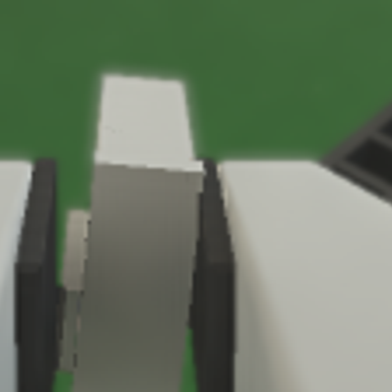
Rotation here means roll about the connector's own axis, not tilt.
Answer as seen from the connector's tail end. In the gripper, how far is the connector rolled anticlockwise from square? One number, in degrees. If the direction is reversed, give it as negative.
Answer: -6
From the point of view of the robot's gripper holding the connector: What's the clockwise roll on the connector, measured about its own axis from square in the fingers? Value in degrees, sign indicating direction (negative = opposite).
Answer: +6
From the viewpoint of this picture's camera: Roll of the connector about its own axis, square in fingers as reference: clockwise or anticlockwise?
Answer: Clockwise
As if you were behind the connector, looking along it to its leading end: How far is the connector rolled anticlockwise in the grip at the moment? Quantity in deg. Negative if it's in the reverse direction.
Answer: -6
